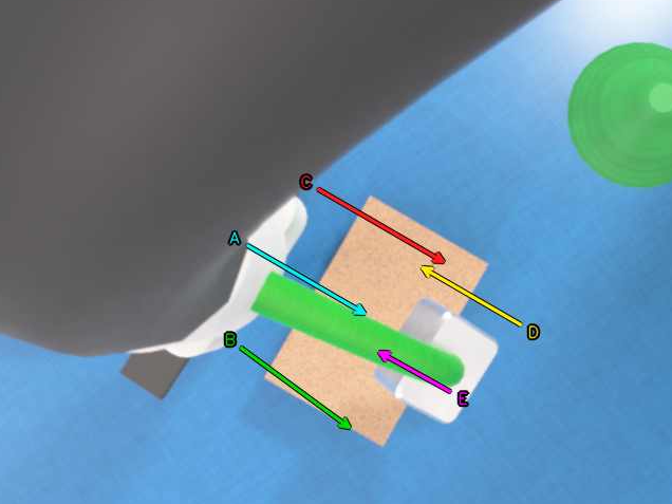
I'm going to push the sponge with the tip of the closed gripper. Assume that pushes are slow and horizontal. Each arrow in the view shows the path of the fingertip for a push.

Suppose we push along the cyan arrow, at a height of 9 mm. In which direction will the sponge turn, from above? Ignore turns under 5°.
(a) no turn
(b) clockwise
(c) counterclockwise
a
